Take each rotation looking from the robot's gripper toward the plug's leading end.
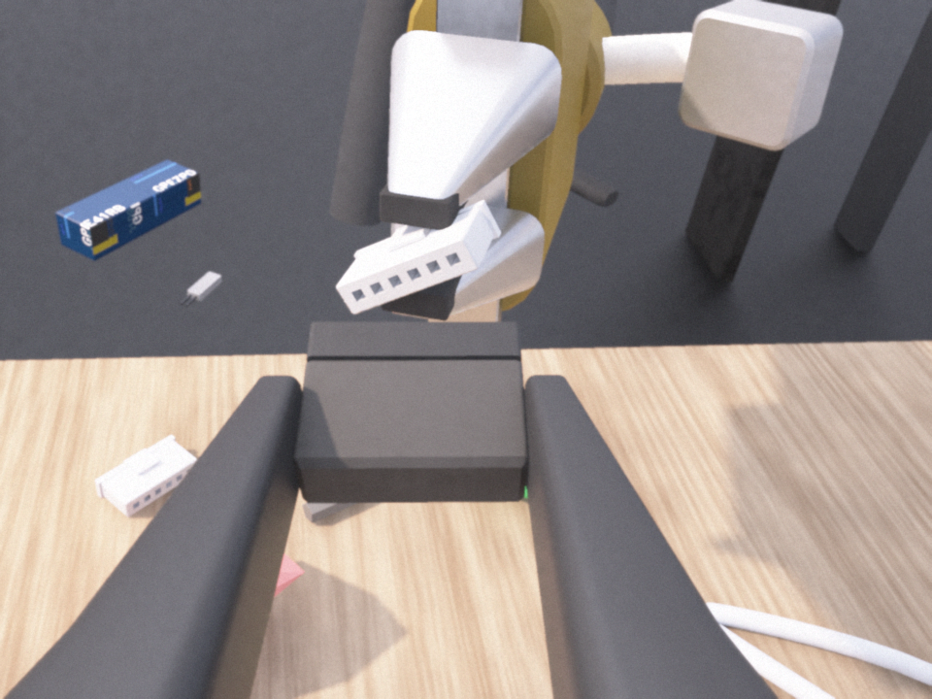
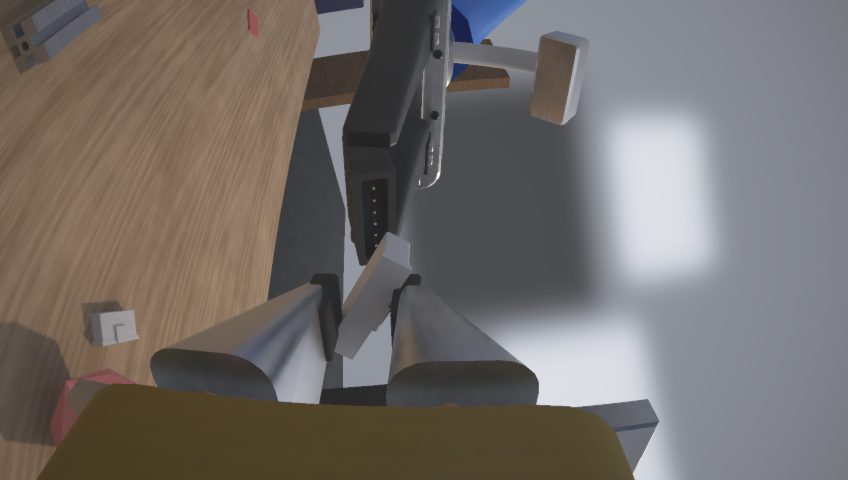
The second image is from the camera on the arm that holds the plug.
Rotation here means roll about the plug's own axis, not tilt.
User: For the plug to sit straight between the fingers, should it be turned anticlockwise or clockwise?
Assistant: Anticlockwise
